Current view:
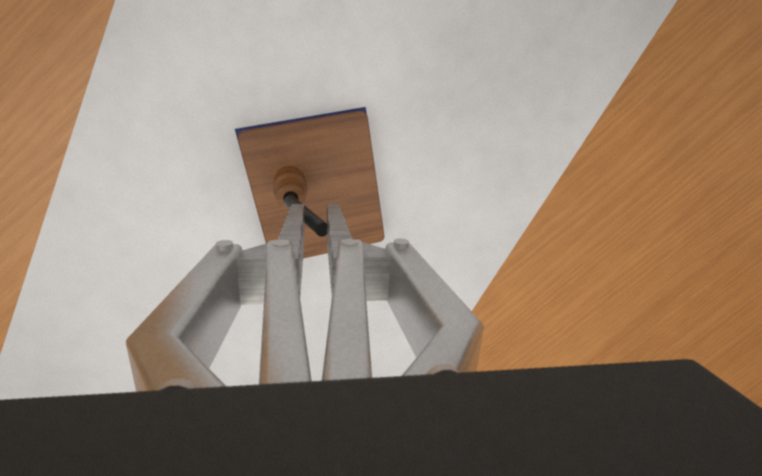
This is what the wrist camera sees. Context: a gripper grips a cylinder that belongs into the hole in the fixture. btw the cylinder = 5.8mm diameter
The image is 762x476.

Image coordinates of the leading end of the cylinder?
(289, 201)
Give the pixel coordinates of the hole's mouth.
(290, 198)
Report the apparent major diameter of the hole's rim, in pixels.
16
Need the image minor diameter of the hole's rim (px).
15
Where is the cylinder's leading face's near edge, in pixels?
(289, 195)
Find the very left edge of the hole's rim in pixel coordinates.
(283, 198)
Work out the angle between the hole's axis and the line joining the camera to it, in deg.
15
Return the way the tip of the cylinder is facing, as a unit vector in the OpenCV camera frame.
[-0.49, -0.35, 0.80]
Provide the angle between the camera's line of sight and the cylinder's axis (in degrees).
25
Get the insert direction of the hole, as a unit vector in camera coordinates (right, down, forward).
[-0.20, -0.36, 0.91]
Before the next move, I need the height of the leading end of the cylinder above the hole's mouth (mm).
7
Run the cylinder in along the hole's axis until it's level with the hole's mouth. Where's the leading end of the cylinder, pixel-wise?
(289, 197)
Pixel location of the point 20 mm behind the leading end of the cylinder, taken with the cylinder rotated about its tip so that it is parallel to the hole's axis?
(290, 214)
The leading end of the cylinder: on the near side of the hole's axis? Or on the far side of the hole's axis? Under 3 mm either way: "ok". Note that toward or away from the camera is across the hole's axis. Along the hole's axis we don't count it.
ok
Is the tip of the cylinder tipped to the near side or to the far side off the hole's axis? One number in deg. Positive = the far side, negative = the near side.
-2
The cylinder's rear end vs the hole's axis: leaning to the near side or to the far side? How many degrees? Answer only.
2 deg to the far side
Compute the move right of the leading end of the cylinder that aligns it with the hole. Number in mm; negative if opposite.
1
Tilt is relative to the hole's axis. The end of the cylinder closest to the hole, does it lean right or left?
It leans left.
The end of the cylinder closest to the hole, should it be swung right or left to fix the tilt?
It should be swung right.
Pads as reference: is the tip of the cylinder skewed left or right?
Left
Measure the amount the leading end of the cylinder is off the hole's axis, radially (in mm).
1
